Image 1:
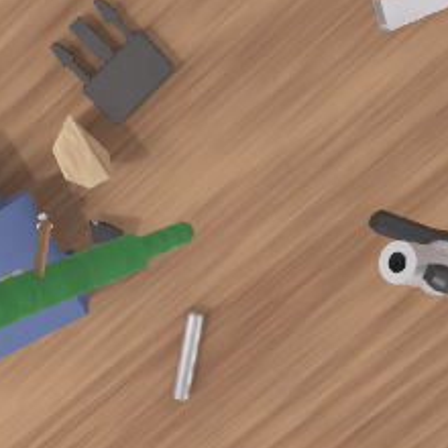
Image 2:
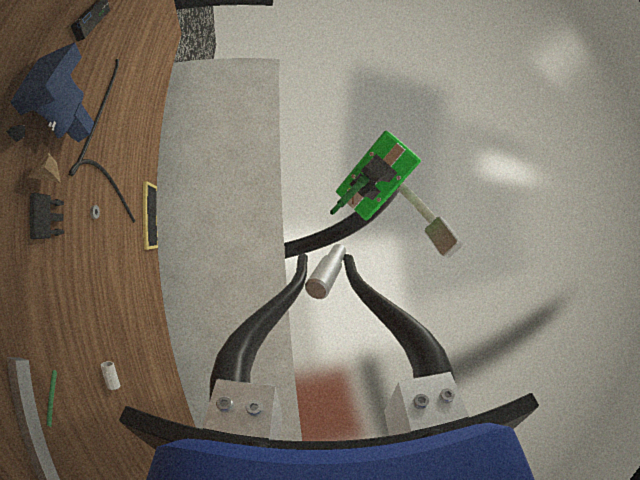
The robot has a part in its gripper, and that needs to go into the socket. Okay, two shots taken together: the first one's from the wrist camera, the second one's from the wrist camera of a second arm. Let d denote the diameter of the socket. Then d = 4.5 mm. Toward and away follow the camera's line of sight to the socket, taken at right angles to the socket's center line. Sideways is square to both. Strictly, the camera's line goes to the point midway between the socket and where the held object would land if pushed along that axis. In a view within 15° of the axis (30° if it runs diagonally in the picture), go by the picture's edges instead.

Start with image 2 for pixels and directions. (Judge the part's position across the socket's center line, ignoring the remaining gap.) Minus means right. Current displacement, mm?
18.6 mm
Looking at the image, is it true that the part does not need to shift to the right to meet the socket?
No
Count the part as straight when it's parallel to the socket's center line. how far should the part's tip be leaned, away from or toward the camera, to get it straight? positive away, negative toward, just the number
-20°
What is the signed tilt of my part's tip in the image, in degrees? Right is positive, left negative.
-4°
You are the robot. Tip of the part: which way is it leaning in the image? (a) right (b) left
b
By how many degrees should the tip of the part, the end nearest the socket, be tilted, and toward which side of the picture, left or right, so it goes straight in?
4° to the right
